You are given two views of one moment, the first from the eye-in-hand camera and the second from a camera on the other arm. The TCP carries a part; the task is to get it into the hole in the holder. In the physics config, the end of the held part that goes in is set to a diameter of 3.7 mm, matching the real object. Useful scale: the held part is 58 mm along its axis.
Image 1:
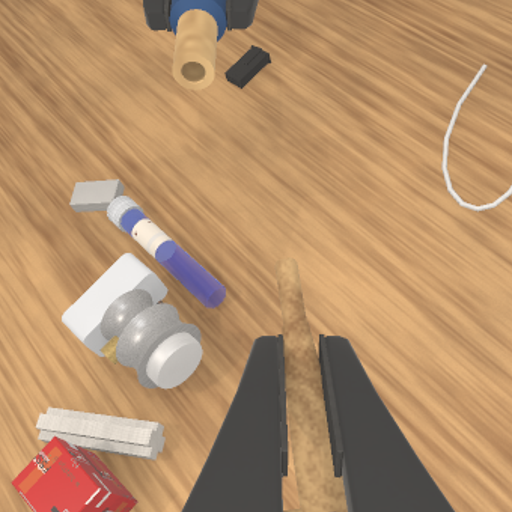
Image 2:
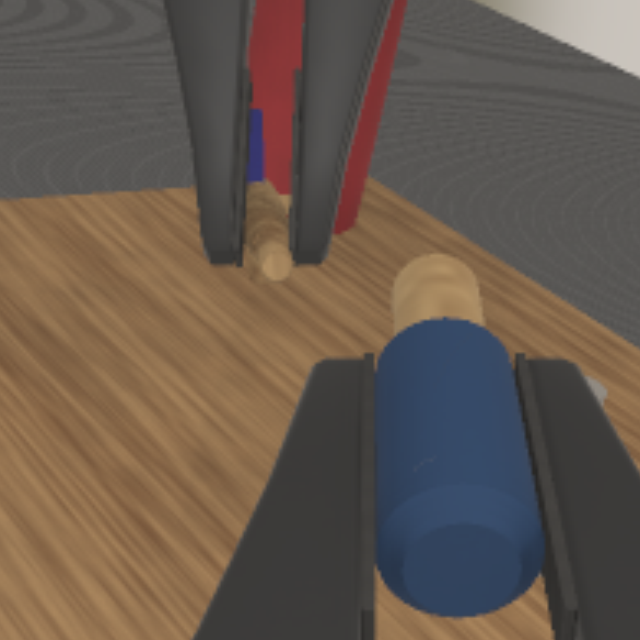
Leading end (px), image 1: (285, 261)
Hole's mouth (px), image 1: (193, 72)
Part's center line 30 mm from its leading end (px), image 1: (315, 452)
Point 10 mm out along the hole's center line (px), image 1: (189, 115)
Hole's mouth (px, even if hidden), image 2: (435, 293)
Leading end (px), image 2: (277, 266)
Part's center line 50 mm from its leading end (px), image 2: (253, 193)
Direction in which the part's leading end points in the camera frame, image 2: [0.14, 0.25, -0.96]
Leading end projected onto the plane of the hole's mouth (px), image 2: (255, 420)
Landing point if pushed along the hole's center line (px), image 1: (283, 128)
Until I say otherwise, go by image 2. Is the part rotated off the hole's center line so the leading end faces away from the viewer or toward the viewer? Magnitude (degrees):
Toward, 14.8°
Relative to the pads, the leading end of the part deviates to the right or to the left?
Right
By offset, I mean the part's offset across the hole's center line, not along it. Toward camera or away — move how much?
13.0 mm toward the camera.
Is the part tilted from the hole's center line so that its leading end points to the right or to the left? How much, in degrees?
Right, 7.5°
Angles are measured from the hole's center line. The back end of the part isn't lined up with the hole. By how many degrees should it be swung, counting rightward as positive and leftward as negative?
+7.5°
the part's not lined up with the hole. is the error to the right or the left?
to the left
